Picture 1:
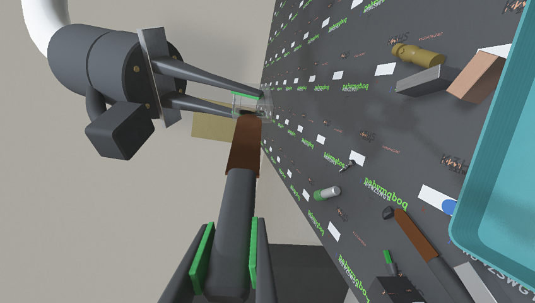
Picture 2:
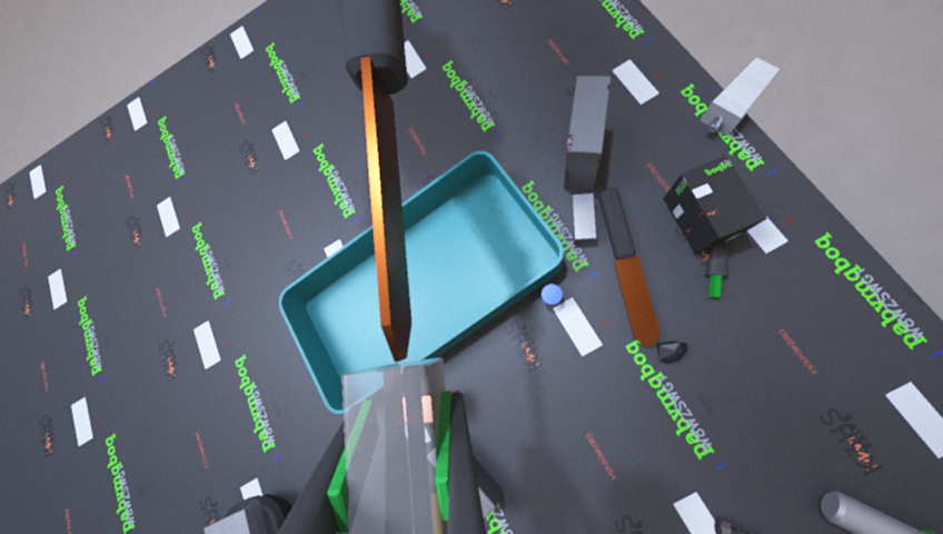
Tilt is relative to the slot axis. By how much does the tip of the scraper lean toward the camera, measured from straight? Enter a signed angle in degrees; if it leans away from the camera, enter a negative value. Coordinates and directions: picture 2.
-4°
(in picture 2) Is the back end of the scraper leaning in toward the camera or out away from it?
toward
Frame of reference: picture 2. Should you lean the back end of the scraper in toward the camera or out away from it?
away
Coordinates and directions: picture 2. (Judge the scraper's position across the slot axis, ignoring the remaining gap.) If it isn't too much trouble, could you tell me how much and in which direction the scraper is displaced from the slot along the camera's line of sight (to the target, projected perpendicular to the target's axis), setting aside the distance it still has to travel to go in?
2 mm toward the camera
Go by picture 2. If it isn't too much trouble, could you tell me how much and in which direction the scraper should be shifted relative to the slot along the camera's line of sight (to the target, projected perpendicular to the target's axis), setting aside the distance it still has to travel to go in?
2 mm away from the camera
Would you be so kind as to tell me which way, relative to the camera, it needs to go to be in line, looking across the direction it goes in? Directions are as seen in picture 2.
Away from the camera
